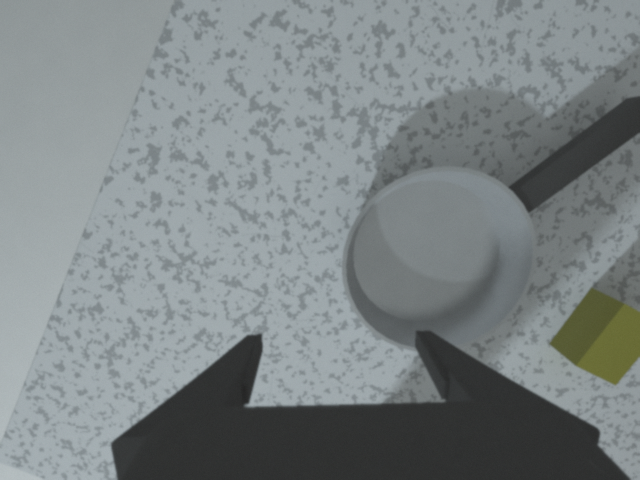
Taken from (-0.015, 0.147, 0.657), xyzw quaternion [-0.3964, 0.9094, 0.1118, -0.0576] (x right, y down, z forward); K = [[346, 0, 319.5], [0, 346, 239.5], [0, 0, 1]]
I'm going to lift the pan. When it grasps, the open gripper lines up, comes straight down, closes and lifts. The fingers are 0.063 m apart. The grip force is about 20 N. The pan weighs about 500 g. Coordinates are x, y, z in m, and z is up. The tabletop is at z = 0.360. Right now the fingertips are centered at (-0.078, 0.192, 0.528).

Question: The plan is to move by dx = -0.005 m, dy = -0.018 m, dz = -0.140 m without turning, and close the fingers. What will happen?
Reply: It swings in the fingers, since they grip too far from its center of mass.

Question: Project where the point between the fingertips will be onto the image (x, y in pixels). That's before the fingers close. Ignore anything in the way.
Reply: (347, 238)

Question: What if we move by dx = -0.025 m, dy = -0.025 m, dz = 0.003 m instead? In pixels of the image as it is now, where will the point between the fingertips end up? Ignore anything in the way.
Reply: (425, 345)

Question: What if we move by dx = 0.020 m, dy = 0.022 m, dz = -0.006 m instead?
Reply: (269, 333)

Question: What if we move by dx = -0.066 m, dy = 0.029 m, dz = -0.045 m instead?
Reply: (372, 402)

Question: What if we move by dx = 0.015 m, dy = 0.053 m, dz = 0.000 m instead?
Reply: (223, 393)
